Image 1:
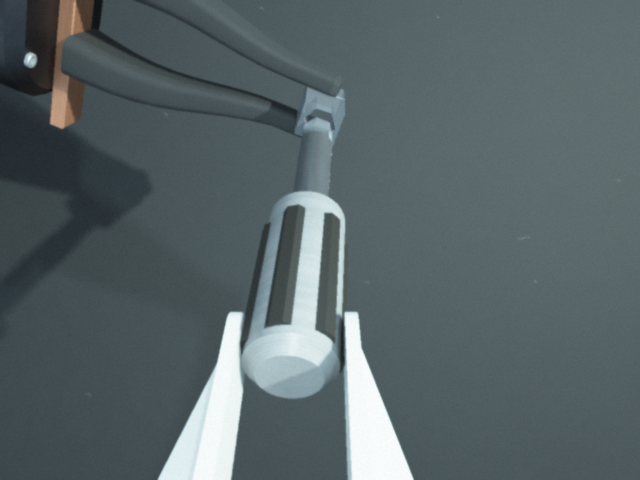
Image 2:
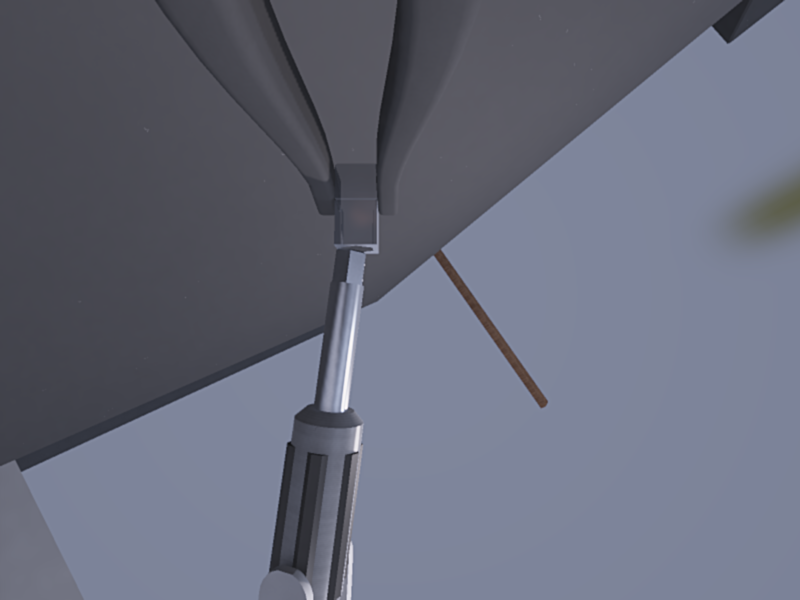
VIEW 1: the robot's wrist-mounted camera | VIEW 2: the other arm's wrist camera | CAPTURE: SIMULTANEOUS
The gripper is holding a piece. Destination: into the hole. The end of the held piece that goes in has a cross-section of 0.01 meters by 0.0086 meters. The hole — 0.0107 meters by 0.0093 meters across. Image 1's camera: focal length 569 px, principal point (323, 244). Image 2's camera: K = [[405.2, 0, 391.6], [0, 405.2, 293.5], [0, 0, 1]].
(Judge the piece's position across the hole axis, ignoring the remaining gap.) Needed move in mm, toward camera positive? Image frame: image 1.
1.8 mm
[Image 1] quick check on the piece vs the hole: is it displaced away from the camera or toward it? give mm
away from the camera, 1.8 mm
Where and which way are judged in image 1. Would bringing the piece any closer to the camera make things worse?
No
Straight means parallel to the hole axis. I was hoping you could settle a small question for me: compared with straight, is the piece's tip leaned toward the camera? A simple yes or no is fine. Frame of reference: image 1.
Yes
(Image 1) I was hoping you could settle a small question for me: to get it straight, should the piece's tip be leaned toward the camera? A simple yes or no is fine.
No
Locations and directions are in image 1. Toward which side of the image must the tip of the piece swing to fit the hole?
Left
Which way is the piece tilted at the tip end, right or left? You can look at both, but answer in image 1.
Right
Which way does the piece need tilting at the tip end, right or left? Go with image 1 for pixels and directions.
Left
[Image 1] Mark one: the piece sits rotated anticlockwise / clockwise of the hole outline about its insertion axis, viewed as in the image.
clockwise
